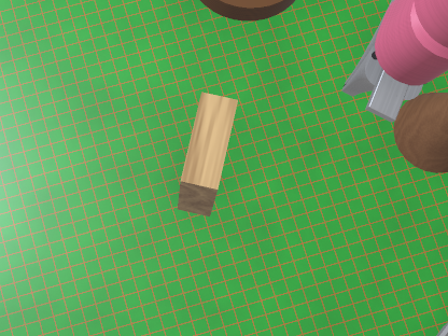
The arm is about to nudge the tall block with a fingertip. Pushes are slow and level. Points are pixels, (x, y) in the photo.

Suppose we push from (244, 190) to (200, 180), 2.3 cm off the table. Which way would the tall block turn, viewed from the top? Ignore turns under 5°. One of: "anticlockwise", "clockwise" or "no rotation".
clockwise
